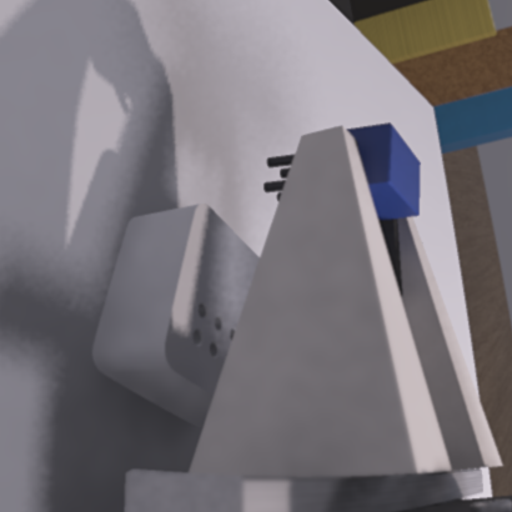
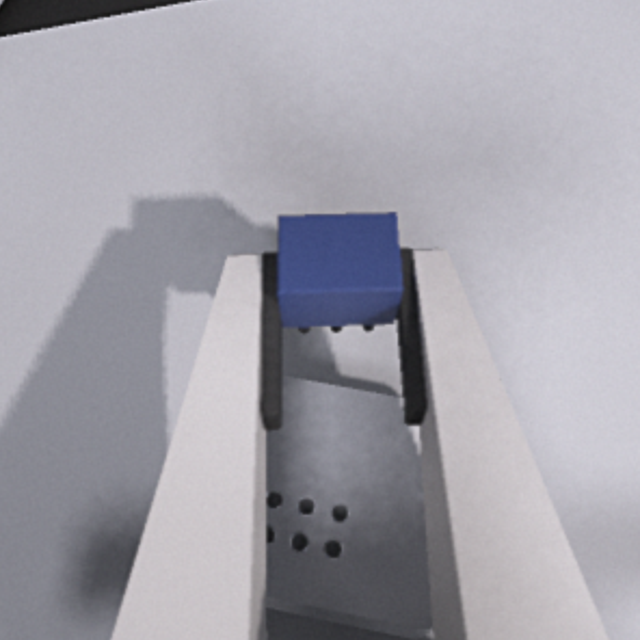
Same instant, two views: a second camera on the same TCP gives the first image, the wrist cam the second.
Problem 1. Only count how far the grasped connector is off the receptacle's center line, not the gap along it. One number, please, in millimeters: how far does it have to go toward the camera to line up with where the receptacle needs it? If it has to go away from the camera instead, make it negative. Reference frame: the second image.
+30.1 mm

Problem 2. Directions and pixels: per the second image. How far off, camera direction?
30.1 mm too far from the camera.

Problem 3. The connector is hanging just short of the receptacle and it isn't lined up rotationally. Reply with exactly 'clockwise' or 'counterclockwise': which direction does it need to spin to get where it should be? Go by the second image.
clockwise

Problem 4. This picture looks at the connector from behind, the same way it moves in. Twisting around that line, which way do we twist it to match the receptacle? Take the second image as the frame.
Clockwise.

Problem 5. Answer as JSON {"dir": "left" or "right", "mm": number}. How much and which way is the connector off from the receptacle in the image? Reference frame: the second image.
{"dir": "right", "mm": 5.7}

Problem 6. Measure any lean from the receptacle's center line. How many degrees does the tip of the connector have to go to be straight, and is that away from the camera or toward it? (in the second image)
6°, toward the camera
